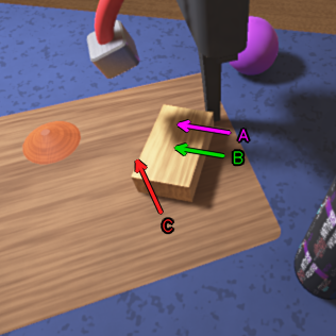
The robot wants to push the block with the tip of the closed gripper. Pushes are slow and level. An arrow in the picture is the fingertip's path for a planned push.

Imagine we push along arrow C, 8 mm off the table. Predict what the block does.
It slides, and turns clockwise by about 35° (seen from above).
